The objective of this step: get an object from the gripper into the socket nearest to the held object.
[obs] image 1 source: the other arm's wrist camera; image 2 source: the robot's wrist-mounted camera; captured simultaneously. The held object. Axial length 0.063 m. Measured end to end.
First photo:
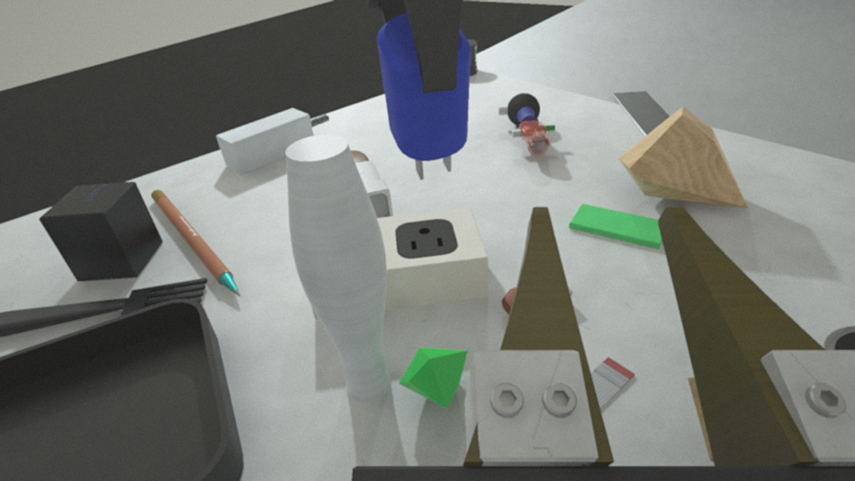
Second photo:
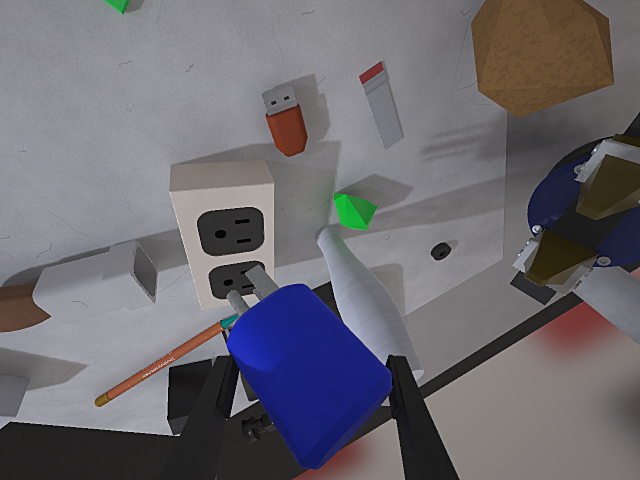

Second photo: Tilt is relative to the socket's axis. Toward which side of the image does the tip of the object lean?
Left

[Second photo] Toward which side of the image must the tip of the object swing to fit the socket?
Right

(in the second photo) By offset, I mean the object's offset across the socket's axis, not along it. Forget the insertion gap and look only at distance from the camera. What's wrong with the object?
Too close to the camera.

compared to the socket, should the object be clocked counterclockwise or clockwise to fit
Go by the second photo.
clockwise

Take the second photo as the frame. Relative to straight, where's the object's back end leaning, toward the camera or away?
It's leaning away from the camera.

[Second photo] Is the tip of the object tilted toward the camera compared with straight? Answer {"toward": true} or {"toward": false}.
{"toward": true}

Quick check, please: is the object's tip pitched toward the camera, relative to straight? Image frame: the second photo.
Yes
